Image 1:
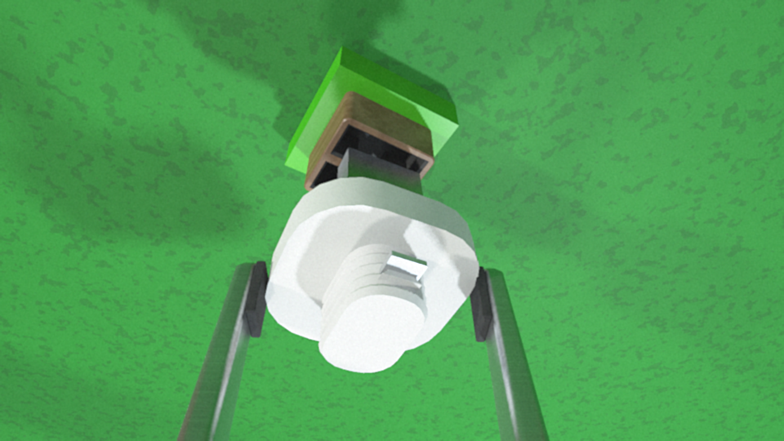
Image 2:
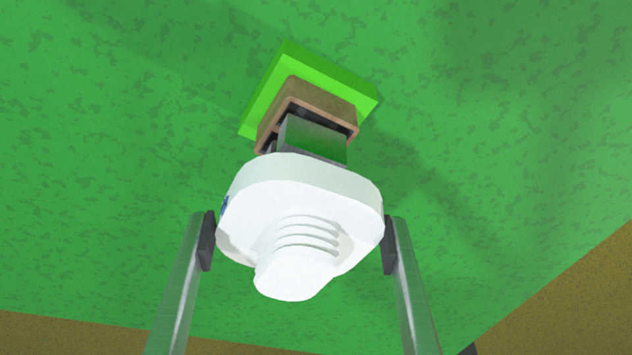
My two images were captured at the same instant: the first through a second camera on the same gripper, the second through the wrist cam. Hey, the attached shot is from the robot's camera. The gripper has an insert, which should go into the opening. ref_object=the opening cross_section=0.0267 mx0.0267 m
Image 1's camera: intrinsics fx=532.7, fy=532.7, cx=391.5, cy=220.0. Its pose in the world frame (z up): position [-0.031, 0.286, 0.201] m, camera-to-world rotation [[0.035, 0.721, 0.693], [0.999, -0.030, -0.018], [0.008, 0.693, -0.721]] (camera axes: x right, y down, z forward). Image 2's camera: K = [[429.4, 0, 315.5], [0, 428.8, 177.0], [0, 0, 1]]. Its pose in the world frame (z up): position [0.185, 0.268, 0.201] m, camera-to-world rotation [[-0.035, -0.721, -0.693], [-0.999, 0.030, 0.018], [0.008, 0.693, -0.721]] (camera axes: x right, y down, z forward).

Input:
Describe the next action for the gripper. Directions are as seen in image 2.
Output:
Swing the insert's rear end 2.1° right and 4.0° toward the camera, pivoting on its tip. Roll it 4.3° clockwise, as seen from its rear end. Shift the insert 0.0021 m away from the camera. Then push it straight in.
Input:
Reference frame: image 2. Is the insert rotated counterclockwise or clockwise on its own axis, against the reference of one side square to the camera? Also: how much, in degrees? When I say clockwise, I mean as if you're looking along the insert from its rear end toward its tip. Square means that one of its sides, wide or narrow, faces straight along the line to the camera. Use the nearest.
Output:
Clockwise, 21.5°
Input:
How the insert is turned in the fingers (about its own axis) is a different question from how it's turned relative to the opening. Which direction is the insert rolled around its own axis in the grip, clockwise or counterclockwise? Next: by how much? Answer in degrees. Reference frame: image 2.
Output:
Clockwise, 23.0°
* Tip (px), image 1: [368, 187]
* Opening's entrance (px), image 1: [368, 174]
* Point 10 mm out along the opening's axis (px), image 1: [367, 195]
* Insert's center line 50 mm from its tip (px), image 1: [371, 307]
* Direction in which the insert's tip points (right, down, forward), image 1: [-0.05, -0.64, 0.77]
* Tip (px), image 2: [304, 143]
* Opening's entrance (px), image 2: [305, 141]
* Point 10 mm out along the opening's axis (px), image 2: [305, 158]
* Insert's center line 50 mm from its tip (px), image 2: [296, 253]
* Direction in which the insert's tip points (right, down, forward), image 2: [0.03, -0.74, 0.67]
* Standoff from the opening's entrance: 0.0039 m
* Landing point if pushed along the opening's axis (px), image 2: [304, 137]
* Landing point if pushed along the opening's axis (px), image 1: [369, 179]
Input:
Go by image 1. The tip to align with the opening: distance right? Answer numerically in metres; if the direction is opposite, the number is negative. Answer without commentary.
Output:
-0.0004
